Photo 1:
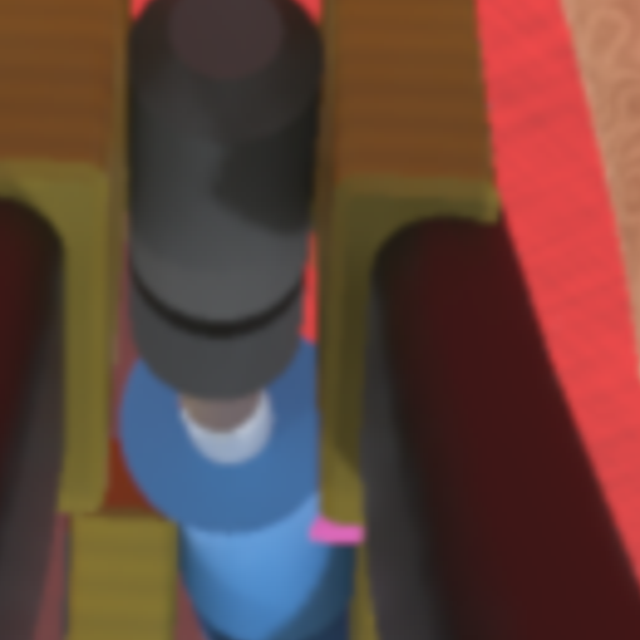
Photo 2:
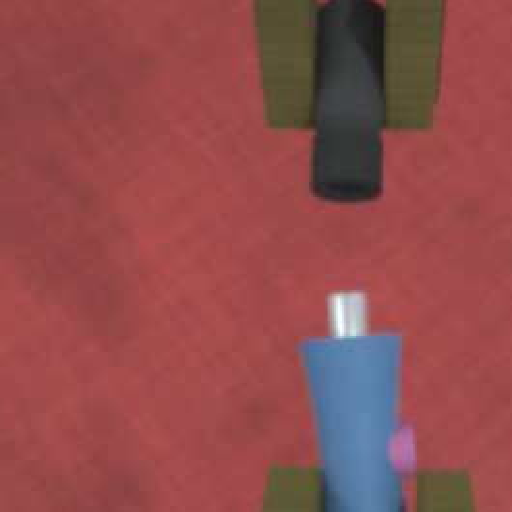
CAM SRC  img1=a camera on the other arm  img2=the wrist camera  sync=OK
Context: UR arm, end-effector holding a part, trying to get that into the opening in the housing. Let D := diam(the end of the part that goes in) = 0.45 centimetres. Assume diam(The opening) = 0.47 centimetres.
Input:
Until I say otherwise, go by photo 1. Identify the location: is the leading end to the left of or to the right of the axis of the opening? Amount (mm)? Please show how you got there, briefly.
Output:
Leading end at [221, 391], opening at [216, 317]
Gap along the axis ≈ 11.9 mm
Pushed straight in, it lands at [225, 277]
Its miss has a component of 7.2 px to the right
Scale that way ≈ 20.82 px/mm
Offset = 7.2 / 20.82 = 0.3 mm
=> right, 0.3 mm
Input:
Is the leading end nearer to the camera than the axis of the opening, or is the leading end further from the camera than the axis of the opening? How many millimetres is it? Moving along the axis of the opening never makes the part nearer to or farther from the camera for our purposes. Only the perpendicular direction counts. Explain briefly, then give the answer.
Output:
Photo 1: leading end at [221, 391], opening at [216, 317]
Photo 2: leading end at [346, 294], opening at [346, 190]
Let g be the gap along the axis, d the offset away from photo 1's camera, and s the offset to the right in photo 1
s ≈ 0.3 mm
In photo 1 it looks 3.6 mm out along the axis: 0.46 g - 0.89 d = 3.6
In photo 2 it looks 11.9 mm out along the axis: 0.94 g + 0.35 d - 0.01 s = 11.9
Solving: g = 11.9 mm, d = 2.1 mm
=> further, 2.1 mm
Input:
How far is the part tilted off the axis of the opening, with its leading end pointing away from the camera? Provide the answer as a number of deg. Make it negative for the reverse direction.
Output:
-10
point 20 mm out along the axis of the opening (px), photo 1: [210, 499]
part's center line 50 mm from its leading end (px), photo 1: [290, 605]
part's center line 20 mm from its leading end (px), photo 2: [360, 469]
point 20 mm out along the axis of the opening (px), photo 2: [340, 360]
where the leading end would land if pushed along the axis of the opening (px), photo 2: [349, 197]
